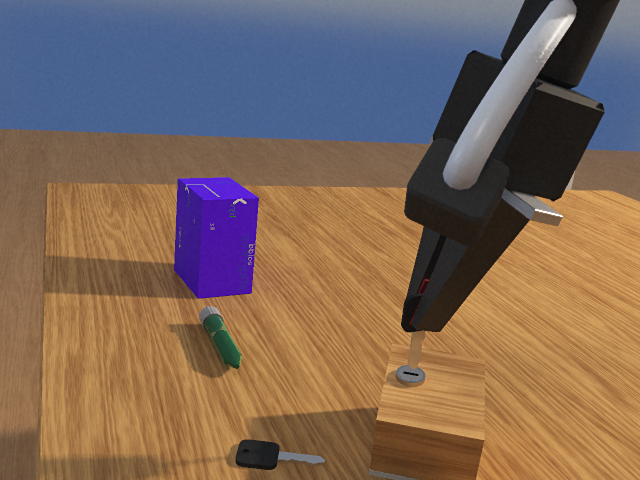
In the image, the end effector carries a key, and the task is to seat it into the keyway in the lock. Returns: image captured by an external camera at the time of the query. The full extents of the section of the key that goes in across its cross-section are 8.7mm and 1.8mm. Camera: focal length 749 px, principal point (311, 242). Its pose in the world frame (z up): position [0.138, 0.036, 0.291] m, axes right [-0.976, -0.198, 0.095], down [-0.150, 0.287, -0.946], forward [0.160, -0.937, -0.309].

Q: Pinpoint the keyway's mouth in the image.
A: (410, 373)

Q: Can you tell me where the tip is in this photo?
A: (413, 367)

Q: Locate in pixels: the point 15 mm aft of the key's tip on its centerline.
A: (417, 347)

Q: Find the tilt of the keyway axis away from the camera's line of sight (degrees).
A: 54.4

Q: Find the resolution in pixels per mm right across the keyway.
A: 1.7

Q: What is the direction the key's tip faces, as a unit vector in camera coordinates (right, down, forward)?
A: [-0.06, 0.89, 0.45]

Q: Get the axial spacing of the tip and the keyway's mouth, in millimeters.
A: 4.8

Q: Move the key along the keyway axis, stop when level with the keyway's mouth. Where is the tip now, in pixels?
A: (412, 374)

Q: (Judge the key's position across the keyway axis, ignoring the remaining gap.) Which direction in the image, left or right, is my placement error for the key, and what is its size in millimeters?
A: Right, 1.3 mm

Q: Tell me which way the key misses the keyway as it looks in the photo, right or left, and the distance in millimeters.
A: Right, 1.3 millimeters

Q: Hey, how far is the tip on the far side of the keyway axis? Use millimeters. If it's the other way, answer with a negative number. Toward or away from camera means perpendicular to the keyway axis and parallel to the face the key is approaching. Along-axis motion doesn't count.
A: -0.1

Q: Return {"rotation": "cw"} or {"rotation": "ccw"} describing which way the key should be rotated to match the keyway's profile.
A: {"rotation": "cw"}

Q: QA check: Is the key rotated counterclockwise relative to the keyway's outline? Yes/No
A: Yes

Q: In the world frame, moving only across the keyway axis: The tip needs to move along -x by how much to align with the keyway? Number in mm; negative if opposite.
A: -1.3

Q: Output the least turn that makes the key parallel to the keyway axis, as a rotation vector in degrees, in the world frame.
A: [0, 0, 0]

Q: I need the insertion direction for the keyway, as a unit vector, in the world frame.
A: [0.00, -0.15, -0.99]
